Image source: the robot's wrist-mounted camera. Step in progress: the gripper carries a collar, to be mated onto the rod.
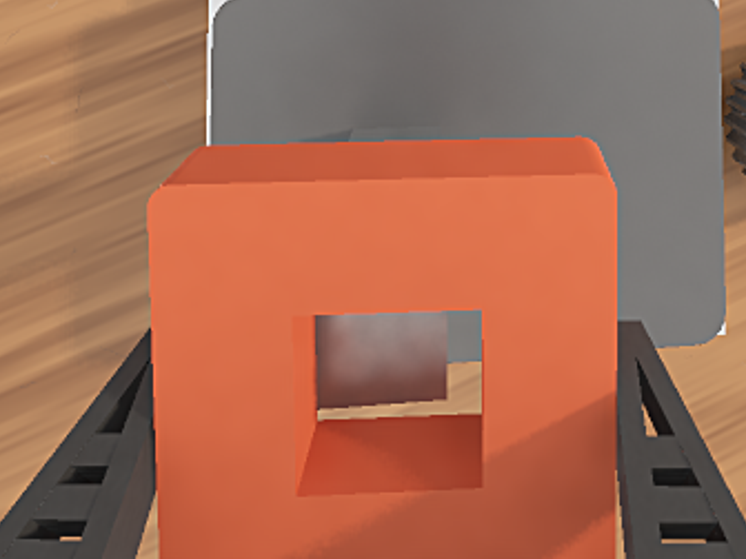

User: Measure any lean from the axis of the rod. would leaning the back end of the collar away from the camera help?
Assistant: no

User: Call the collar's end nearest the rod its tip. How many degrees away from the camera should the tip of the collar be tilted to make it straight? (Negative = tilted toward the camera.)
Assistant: 6°

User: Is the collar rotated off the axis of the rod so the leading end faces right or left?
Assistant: right

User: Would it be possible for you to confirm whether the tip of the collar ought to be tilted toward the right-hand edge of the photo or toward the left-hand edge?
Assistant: It ought to be tilted toward the left-hand edge.

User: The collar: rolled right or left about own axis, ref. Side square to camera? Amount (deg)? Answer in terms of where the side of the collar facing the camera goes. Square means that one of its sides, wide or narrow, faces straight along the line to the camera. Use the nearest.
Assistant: 9° left

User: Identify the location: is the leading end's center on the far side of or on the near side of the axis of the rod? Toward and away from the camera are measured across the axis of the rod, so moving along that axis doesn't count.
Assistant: near side

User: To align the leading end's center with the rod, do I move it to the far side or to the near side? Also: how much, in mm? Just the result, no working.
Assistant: 2 mm to the far side
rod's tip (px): (375, 331)
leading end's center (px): (398, 337)
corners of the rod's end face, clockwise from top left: (302, 261), (447, 253), (447, 399), (300, 411)
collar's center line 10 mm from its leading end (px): (389, 401)
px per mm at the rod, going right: 7.8
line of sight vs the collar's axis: 36°
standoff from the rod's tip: 4 mm
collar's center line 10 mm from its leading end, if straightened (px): (394, 391)
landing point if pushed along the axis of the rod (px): (400, 318)
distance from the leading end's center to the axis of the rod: 4 mm
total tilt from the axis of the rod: 7°
